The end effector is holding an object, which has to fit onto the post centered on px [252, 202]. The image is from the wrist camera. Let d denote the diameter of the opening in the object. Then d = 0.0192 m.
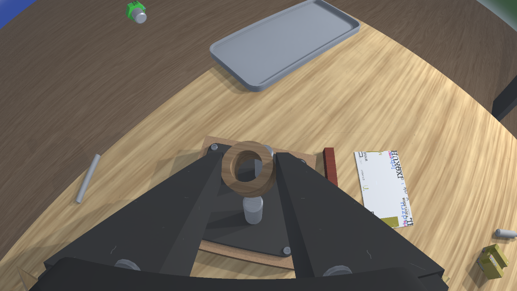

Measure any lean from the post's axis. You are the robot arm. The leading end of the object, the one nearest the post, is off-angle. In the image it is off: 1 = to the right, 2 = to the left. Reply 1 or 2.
1
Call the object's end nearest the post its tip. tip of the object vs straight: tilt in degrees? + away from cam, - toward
+5°
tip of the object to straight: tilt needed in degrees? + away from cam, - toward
-5°
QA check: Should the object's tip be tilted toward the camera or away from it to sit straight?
The tip should be tilted 5° toward the camera.
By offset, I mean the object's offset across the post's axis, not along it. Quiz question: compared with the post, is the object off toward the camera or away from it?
Away from it
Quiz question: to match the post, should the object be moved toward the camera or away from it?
Toward it
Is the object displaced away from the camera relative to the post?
Yes
